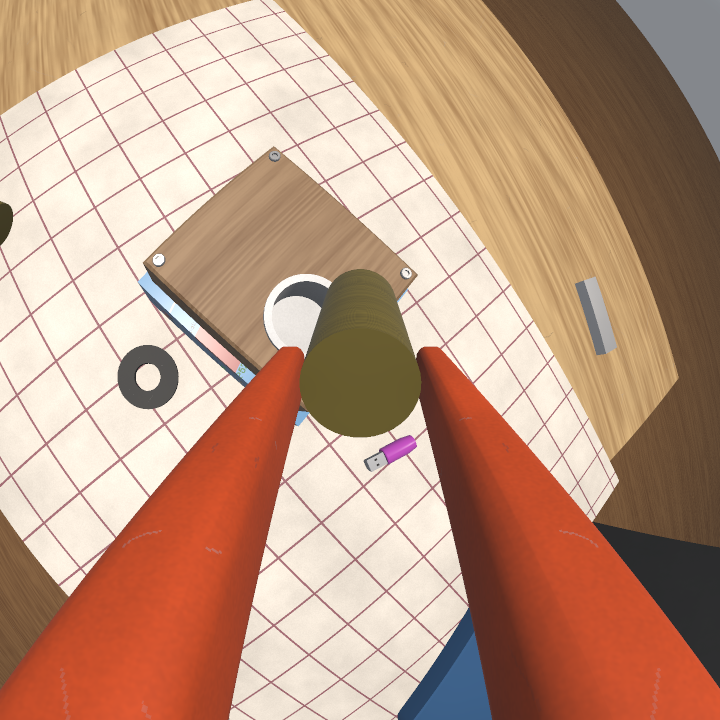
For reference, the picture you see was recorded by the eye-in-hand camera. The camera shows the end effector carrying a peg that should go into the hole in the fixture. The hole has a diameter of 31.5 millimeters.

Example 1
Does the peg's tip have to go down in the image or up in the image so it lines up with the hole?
Down

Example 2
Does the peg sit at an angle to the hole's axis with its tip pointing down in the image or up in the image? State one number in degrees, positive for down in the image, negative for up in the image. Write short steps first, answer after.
Tip at (360, 304)
50 mm back along its center line: (360, 346)
If it were straight, that would be at (412, 267)
The difference has a component of 76.5 px down in the image
At about 3.15 px/mm, that's 76.5 / 3.15 = 24.3 mm
Its tail end leans asin(24.3 / 50) = 29° that way, so its tip points up in the image
=> -29

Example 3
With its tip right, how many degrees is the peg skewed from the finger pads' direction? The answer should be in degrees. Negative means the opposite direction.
0

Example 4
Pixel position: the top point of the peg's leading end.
(360, 269)

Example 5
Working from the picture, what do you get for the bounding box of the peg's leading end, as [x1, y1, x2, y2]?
[325, 269, 395, 337]

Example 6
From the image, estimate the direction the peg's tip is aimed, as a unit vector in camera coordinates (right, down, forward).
[0.00, -0.36, 0.93]

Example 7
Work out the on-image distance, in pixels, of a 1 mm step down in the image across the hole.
2.3

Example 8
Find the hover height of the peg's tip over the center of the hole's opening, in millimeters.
8.6 mm

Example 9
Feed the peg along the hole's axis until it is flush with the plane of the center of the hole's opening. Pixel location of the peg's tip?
(354, 308)

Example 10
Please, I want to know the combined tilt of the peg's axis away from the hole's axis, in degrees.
34 degrees
